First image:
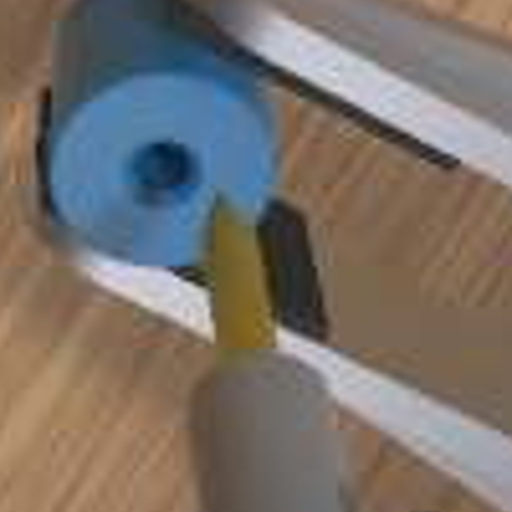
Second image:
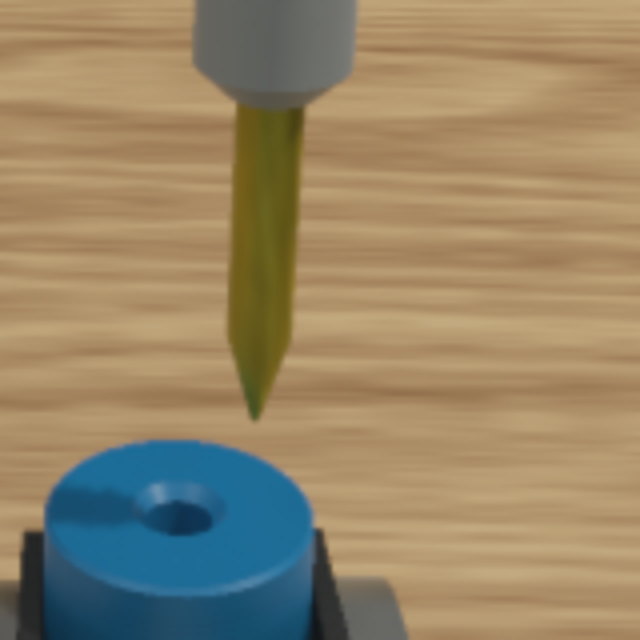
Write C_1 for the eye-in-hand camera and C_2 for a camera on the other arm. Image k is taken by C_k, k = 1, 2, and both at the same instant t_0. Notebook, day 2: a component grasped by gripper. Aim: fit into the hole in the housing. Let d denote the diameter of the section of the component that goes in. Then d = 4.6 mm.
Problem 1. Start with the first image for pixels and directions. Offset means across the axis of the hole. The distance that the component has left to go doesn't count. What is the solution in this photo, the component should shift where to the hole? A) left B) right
A

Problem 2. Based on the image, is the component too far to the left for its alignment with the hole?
No

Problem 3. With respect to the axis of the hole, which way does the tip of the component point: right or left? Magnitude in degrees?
3 degrees left

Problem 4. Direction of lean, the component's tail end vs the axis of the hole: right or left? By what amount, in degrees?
3 degrees right

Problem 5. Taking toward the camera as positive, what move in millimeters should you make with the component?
-2.9 mm

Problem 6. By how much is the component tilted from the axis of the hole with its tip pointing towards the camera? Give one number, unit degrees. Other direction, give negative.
+2

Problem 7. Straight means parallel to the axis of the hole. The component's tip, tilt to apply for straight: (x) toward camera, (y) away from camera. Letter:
y
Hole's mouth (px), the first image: [162, 174]
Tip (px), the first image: [219, 194]
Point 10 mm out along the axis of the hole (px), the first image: [164, 238]
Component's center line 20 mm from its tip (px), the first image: [247, 348]
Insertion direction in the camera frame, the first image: [-0.05, -0.40, 0.92]
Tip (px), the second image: [255, 418]
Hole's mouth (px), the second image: [178, 507]
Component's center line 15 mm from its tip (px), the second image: [264, 228]
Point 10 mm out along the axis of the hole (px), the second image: [181, 385]
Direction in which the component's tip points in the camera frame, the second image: [-0.01, 0.93, 0.35]
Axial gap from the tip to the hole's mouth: 8.6 mm
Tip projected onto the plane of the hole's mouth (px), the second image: [251, 524]
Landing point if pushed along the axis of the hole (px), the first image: [214, 141]

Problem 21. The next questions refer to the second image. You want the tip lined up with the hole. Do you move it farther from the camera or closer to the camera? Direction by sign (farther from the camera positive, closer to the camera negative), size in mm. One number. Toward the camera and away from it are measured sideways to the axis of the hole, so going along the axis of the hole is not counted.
+1.6

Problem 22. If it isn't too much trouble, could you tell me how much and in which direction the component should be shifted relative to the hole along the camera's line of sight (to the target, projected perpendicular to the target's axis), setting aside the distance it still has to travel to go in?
1.6 mm away from the camera
